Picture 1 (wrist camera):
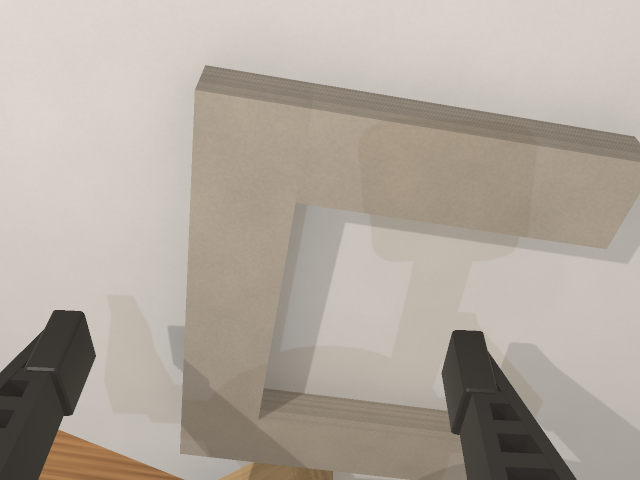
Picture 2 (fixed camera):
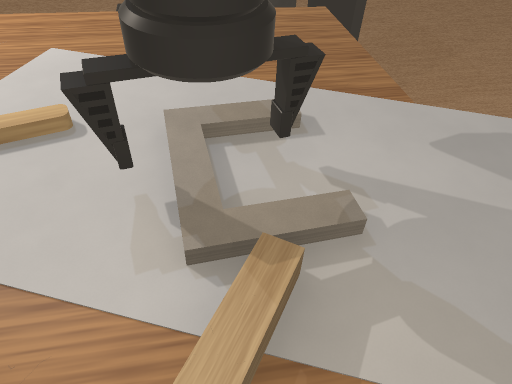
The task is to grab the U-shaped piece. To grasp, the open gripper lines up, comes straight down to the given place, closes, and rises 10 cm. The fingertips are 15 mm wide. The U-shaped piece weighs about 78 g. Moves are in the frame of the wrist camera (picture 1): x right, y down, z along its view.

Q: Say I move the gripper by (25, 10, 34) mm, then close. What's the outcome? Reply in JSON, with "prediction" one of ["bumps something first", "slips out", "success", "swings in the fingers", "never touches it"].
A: {"prediction": "bumps something first"}
